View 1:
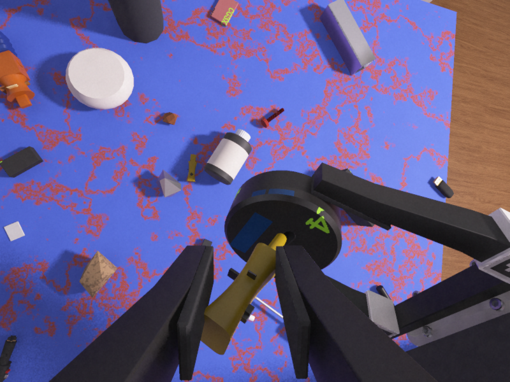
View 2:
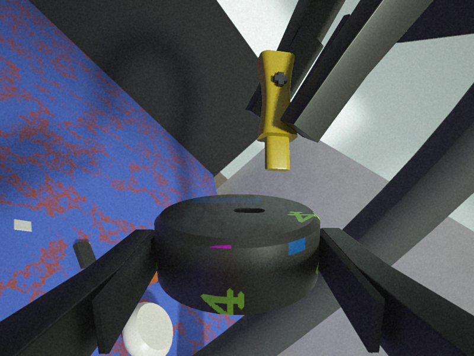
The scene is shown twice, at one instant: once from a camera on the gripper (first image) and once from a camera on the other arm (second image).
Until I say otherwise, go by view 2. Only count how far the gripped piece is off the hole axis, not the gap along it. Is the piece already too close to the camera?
No
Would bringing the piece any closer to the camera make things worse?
No
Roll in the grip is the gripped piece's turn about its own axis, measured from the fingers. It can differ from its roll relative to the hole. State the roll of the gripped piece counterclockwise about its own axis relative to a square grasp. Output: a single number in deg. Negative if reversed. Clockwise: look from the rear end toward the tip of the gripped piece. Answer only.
-15
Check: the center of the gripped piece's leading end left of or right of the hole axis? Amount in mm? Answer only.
Right, 8 mm
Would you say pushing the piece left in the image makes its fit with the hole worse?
No
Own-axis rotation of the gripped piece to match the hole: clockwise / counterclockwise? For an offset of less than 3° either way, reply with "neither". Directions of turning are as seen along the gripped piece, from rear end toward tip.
Clockwise
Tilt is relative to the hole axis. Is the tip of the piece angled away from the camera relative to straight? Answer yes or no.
no
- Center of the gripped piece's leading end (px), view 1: (279, 241)
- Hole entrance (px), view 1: (286, 238)
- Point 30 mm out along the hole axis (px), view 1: (274, 312)
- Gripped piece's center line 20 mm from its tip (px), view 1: (249, 282)
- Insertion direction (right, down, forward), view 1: [0.22, -0.62, 0.76]
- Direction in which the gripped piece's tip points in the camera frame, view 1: [0.49, -0.43, 0.76]
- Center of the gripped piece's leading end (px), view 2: (277, 169)
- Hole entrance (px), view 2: (249, 210)
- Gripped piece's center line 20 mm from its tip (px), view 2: (276, 109)
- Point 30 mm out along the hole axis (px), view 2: (249, 103)
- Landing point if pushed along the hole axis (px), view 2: (276, 205)
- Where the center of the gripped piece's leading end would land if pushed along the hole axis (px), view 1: (284, 218)
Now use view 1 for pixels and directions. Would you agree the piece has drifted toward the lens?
Yes
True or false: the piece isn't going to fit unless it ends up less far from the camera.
False
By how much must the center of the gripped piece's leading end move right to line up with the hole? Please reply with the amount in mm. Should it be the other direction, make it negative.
2
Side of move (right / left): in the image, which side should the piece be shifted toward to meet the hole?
Right
